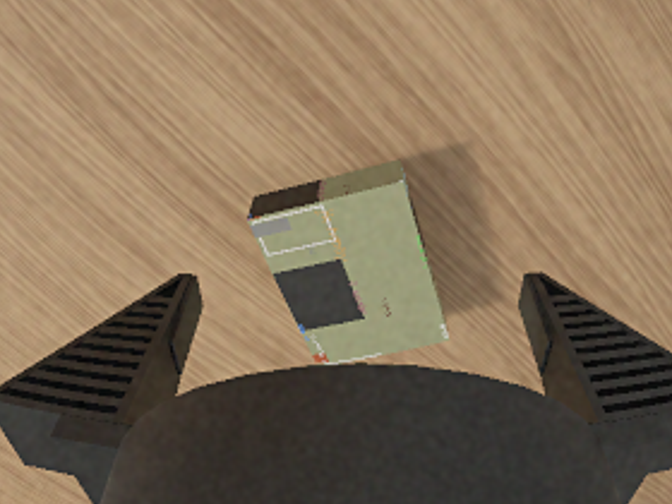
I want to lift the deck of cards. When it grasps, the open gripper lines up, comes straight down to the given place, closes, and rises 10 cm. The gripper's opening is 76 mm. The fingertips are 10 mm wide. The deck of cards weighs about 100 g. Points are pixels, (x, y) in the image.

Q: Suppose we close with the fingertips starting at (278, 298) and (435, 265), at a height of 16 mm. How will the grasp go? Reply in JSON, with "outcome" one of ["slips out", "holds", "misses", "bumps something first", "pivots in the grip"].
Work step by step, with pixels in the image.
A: Way in: clear.
The fingers overlap it by 3 mm from their tips.
Width at the pads: 68 mm
Once gripped, the pads press on it head-on.
Weight: about 100 g
Center of mass: (355, 273), 1 mm horizontally from the middle of where it's gripped
The pads can hold that.
Answer: {"outcome": "holds"}
